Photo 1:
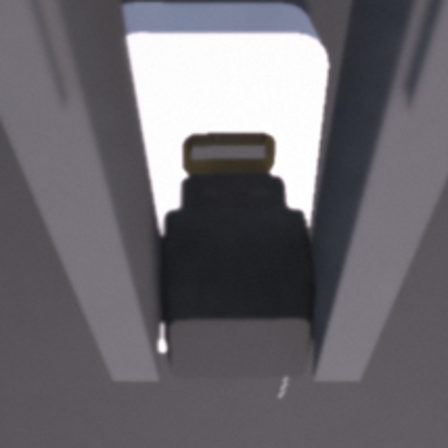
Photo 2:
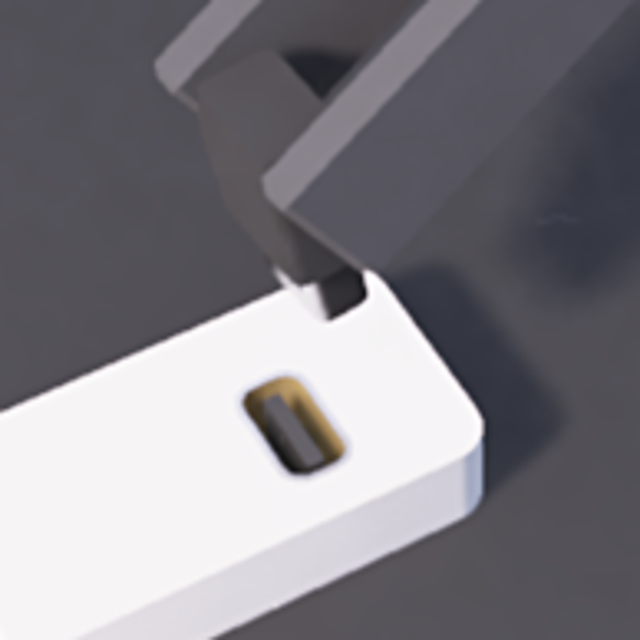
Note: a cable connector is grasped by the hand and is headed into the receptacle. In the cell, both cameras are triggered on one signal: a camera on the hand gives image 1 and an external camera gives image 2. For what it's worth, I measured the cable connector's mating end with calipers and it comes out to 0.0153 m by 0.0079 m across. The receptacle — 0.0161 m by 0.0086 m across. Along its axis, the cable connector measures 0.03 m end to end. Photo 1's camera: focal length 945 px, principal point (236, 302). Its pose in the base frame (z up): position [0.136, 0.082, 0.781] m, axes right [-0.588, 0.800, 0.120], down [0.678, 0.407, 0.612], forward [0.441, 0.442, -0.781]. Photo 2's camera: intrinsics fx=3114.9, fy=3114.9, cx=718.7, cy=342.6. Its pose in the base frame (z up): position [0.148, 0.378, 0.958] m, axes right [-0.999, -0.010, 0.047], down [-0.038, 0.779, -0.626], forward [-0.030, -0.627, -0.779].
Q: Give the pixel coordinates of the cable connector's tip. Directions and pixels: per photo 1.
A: (232, 194)

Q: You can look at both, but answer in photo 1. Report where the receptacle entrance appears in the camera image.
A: (229, 154)

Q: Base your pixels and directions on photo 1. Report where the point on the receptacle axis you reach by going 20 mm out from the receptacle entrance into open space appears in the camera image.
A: (244, 219)

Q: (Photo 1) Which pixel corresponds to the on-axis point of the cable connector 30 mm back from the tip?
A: (239, 347)

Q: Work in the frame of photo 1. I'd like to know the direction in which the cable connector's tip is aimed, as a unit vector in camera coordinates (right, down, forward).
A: [-0.03, -0.70, 0.71]

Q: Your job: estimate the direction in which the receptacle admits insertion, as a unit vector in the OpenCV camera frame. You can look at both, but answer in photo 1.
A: [-0.12, -0.61, 0.78]

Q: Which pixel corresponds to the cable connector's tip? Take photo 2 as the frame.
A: (318, 277)

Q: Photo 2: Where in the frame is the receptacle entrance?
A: (293, 425)

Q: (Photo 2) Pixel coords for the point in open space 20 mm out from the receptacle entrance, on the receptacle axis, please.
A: (283, 325)

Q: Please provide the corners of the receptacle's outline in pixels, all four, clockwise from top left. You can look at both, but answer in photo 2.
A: (233, 396), (293, 368), (354, 455), (292, 484)

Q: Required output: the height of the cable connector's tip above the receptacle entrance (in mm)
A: 23 mm

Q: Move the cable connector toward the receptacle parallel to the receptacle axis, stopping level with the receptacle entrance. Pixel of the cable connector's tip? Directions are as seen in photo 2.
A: (327, 392)

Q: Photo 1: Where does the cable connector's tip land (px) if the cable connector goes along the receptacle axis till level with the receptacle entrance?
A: (216, 121)

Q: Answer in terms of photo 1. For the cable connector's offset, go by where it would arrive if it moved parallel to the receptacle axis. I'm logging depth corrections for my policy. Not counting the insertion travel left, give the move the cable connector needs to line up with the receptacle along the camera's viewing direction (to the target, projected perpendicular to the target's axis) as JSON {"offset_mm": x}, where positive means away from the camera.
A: {"offset_mm": 7}

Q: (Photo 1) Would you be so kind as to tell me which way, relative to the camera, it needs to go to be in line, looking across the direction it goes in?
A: Away from the camera

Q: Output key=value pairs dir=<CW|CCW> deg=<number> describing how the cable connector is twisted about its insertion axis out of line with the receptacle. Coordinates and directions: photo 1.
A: dir=CCW deg=3

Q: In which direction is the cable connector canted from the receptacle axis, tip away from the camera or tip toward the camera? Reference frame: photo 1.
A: toward

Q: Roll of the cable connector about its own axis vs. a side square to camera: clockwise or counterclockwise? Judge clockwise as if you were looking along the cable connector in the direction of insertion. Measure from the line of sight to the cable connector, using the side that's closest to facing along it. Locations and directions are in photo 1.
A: clockwise

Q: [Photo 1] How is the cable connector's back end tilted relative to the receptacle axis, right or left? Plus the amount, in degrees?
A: left, 6°

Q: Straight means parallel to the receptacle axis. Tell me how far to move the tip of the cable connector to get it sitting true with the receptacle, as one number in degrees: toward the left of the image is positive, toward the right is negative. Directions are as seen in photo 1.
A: 6°
